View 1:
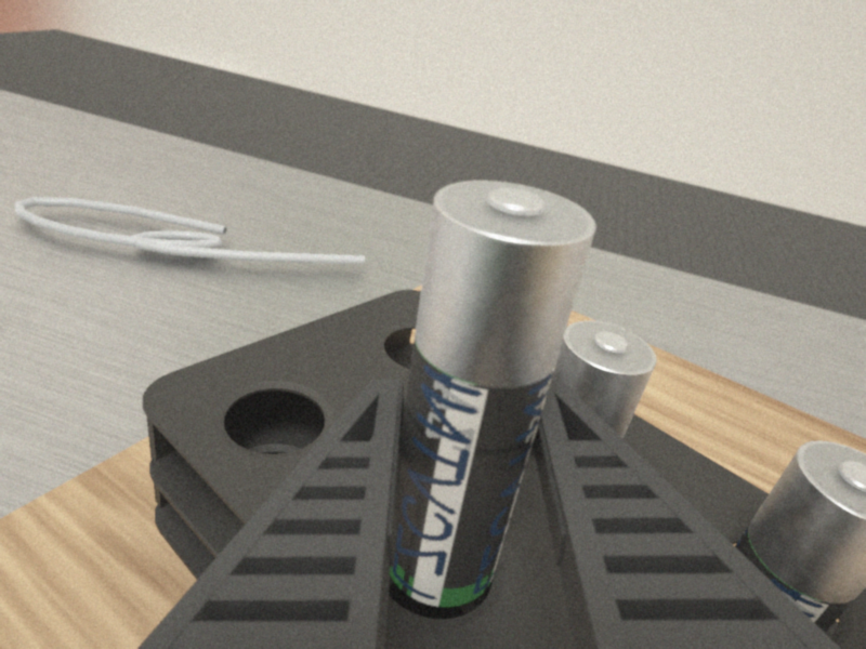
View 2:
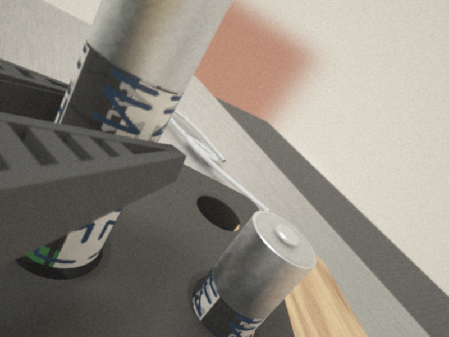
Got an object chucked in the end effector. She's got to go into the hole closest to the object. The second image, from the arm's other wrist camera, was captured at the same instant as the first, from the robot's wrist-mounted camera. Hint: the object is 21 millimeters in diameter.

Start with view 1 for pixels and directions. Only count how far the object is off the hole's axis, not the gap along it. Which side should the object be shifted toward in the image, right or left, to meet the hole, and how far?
Left, 0.6 mm

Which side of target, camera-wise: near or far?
Near.

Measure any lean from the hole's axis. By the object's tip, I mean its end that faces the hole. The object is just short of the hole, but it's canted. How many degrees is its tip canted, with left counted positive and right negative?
-1.9°

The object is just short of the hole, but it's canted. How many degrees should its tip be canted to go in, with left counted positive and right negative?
+1.9°

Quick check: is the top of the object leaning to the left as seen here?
Yes.
